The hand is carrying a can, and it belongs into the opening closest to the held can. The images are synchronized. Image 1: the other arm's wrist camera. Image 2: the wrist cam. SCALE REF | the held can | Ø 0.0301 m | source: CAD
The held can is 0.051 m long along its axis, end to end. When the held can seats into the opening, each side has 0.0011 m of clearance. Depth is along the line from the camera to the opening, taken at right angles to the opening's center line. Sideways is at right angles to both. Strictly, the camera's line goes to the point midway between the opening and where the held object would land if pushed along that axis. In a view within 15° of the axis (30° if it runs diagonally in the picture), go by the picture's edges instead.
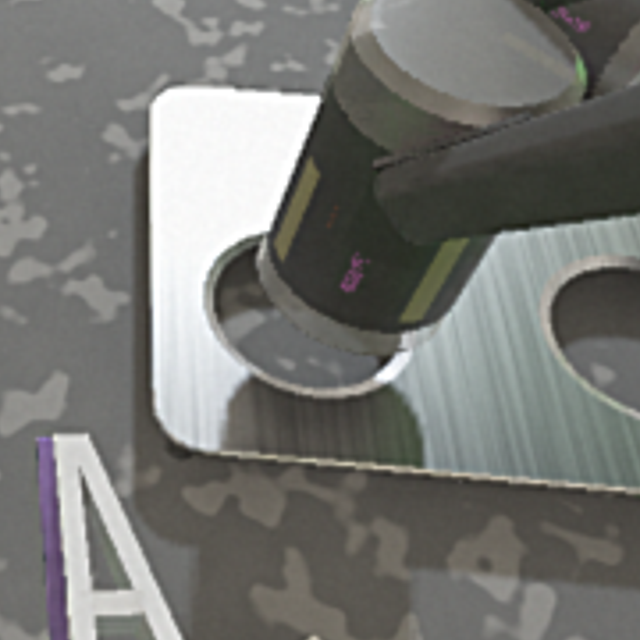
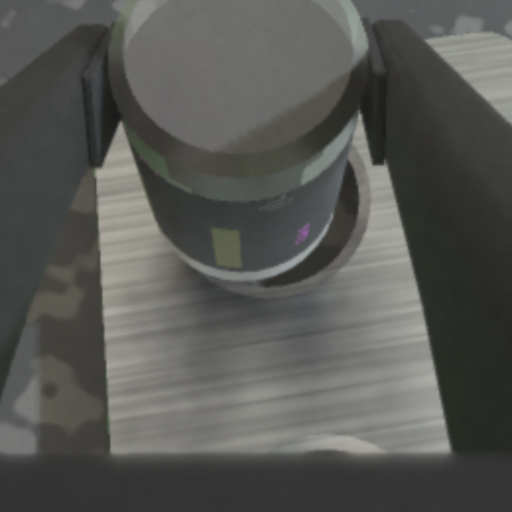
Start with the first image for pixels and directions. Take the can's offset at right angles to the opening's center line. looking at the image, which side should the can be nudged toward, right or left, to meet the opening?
left

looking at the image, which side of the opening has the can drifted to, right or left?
right

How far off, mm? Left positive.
-5 mm

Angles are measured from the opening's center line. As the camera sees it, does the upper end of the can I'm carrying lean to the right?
Yes

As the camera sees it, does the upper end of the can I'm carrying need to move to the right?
No

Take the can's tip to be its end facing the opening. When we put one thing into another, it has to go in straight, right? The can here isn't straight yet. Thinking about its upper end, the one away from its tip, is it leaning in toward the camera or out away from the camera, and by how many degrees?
Out away from the camera, 2 degrees.

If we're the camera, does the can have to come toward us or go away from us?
away from us

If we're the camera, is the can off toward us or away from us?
toward us
